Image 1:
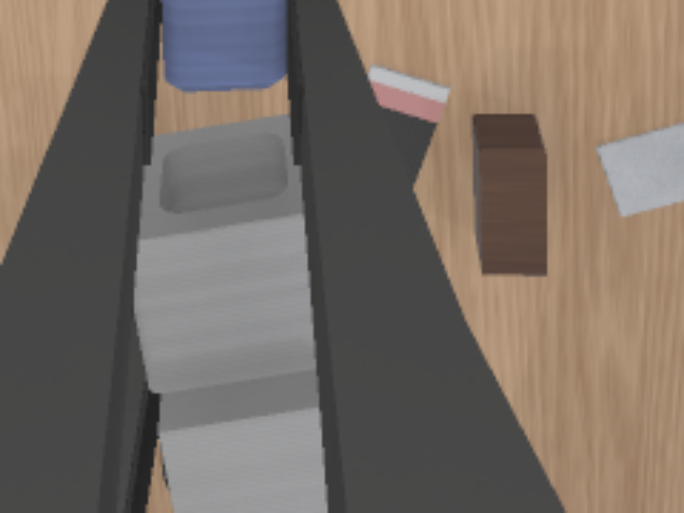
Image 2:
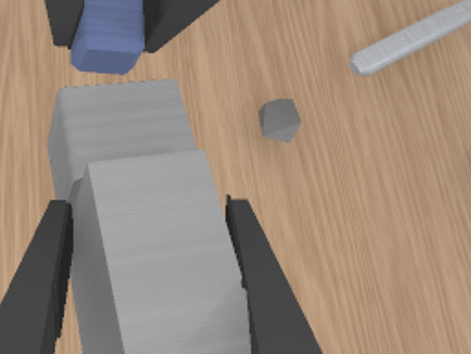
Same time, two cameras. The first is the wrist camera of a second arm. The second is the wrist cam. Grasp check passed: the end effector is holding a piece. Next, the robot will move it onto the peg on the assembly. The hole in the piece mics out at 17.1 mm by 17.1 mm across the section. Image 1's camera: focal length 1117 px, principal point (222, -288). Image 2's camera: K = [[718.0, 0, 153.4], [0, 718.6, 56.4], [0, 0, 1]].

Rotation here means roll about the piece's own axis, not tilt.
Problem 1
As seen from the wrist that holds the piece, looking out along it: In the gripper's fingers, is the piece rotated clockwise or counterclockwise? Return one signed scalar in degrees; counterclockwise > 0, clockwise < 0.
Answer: -12

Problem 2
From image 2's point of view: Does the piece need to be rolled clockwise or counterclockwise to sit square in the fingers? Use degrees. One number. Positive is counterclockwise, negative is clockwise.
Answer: 12
